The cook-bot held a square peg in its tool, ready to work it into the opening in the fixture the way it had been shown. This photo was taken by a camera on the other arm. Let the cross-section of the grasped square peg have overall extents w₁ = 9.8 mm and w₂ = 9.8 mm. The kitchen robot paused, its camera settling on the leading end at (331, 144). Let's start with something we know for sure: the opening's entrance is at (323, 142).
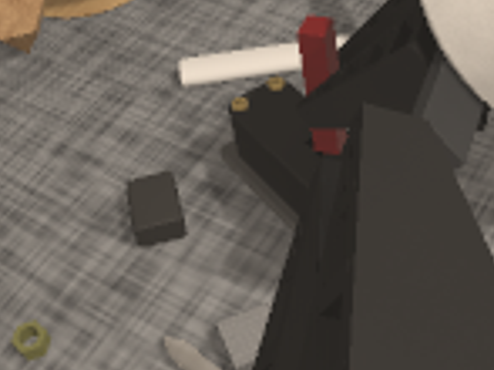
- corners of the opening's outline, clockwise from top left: (304, 142), (325, 129), (341, 143), (320, 156)
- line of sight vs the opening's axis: 44°
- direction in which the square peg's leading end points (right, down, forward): [0.07, 0.70, 0.71]
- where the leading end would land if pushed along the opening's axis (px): (331, 147)
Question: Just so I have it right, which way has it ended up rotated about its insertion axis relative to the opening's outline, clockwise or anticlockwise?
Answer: Anticlockwise
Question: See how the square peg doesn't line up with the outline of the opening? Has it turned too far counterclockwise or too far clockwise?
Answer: counterclockwise
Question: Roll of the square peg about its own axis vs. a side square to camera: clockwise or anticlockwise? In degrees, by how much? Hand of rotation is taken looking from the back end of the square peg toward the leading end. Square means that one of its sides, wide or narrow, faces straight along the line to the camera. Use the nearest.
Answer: Unclear from this view: probably between 50° clockwise and 8° clockwise. I'd look again from closer, or from another side.
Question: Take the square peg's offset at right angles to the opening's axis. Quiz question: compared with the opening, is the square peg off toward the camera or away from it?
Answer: Toward it
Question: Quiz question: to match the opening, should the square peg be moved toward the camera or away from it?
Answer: Away from it
